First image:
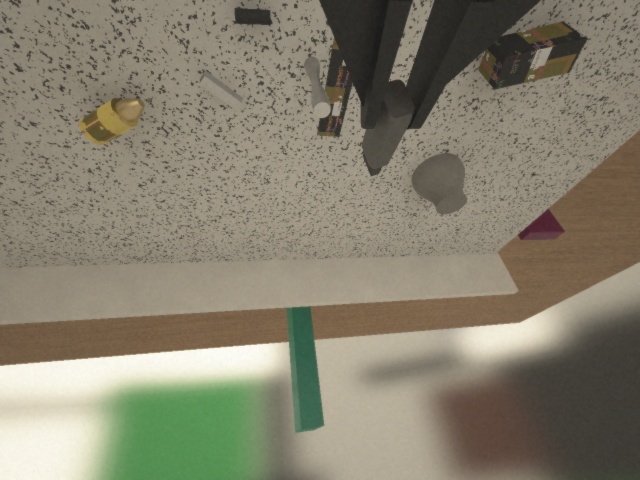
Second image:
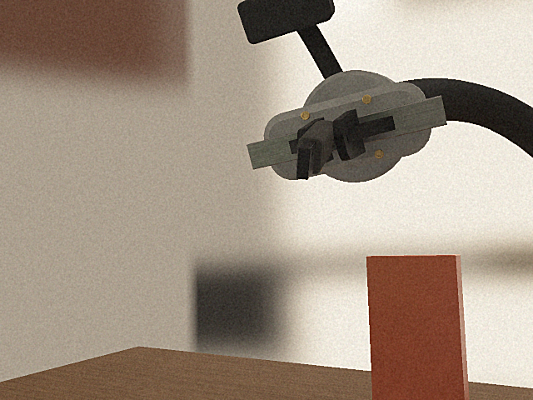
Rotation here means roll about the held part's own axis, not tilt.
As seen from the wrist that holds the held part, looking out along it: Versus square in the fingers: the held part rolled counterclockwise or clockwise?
counterclockwise
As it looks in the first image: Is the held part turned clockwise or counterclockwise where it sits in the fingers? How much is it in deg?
counterclockwise, 20 degrees
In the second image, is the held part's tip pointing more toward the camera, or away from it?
toward
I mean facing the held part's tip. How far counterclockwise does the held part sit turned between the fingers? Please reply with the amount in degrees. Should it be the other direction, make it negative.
-20
